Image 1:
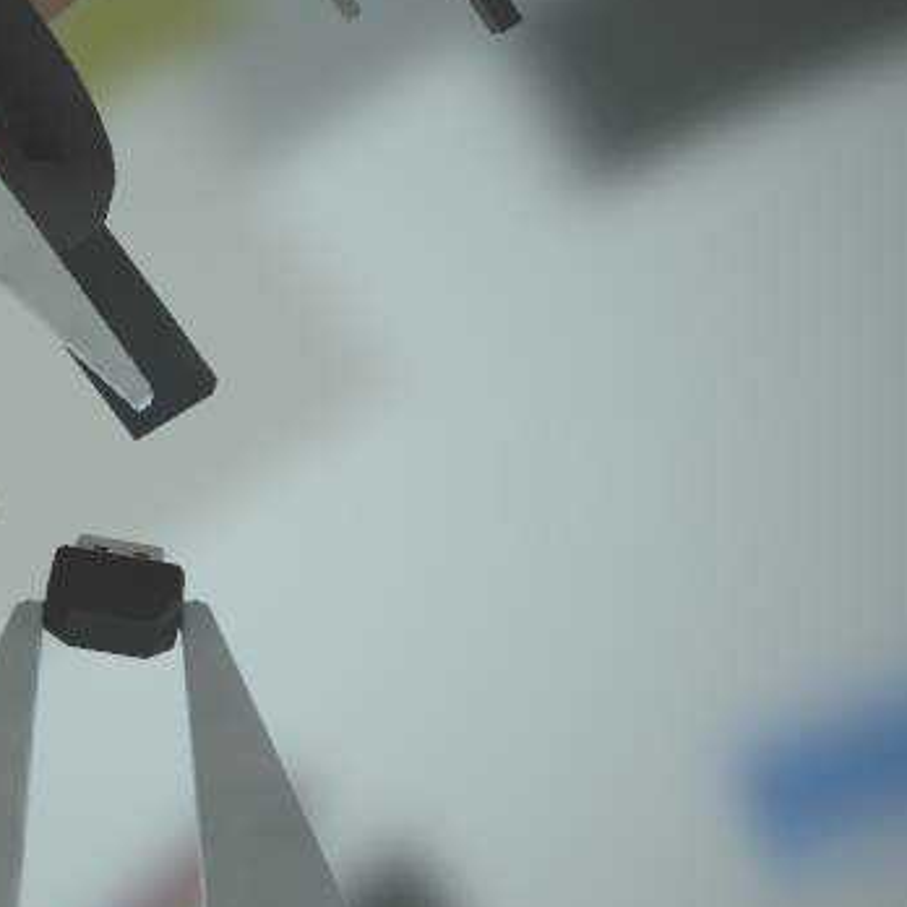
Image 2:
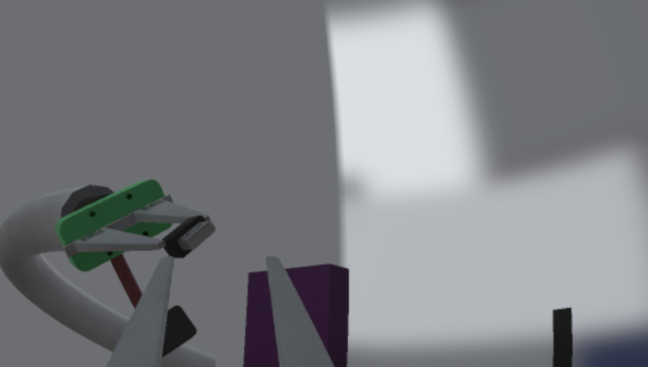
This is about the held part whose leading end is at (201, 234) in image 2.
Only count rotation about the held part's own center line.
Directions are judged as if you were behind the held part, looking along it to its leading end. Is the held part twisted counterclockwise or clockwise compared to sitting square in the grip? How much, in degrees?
9.0 degrees clockwise

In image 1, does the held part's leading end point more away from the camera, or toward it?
away
